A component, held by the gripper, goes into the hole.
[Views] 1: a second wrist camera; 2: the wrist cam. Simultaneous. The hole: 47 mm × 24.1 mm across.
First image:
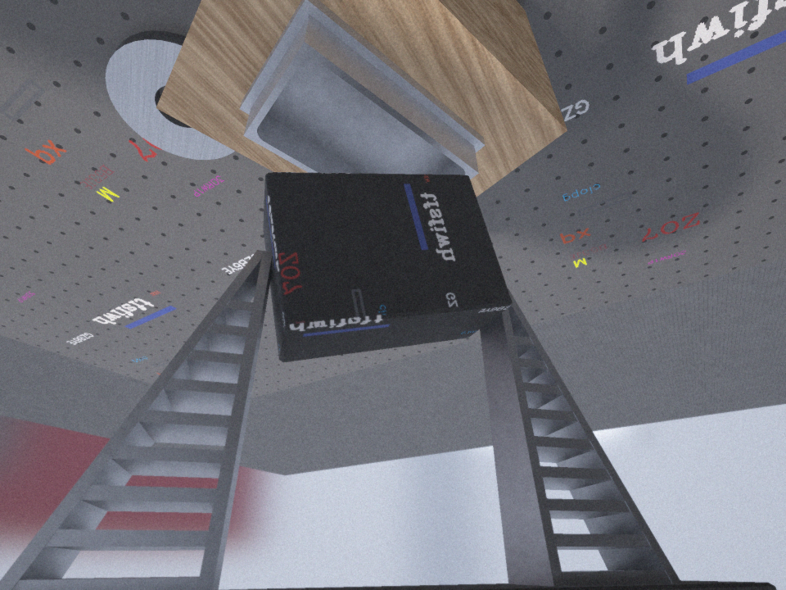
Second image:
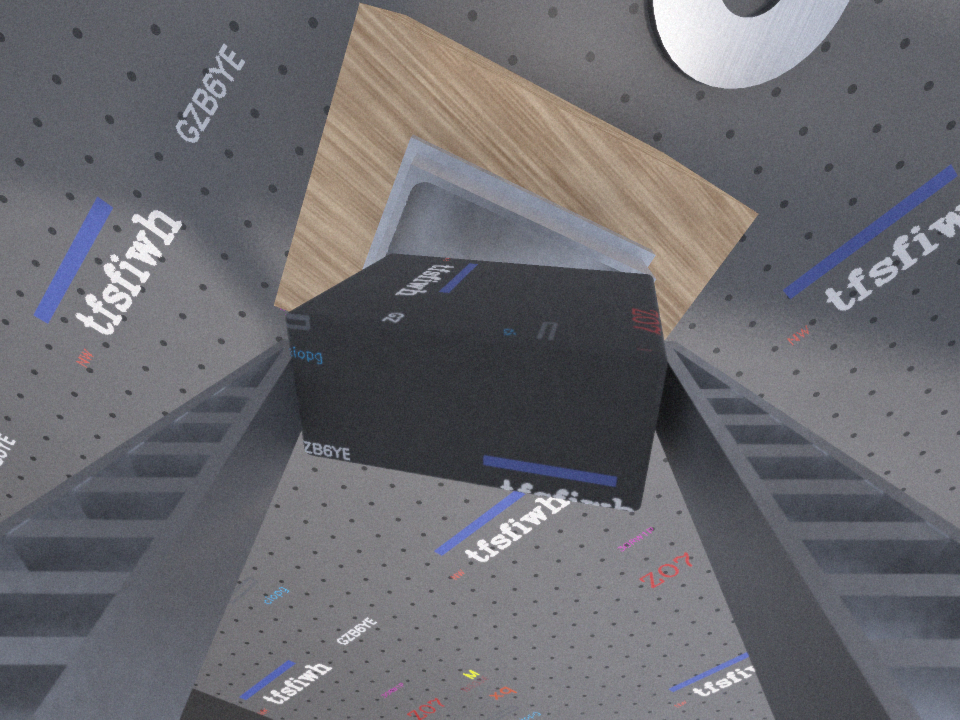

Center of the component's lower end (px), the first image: x=364, y=201
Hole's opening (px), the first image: x=366, y=155
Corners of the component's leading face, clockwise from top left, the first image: x=268, y=171, x=466, y=174, x=434, y=223, x=265, y=228
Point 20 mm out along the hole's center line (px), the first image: x=364, y=217
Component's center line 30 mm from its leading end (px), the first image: x=393, y=328
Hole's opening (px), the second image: x=507, y=287
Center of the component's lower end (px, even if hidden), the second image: x=511, y=321
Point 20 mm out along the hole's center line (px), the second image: x=512, y=338
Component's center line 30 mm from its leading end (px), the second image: x=462, y=408
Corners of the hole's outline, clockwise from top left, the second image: x=416, y=176, x=645, y=282, x=580, y=377, x=371, y=292
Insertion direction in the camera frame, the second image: [0.00, -0.52, 0.85]
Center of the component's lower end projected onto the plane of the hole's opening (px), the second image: x=507, y=286
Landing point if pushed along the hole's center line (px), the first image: x=366, y=156
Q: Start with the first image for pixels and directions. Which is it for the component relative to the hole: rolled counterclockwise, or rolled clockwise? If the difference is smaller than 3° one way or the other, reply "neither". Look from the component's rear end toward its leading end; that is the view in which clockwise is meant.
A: Counterclockwise
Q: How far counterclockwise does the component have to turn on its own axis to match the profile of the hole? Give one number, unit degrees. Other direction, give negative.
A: -25
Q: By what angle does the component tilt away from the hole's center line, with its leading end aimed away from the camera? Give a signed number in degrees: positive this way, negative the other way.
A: -10
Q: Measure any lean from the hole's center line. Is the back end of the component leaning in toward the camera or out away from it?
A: away
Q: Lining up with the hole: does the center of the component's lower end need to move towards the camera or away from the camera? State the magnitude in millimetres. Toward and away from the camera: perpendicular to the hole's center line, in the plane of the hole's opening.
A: Towards, 0.4 mm
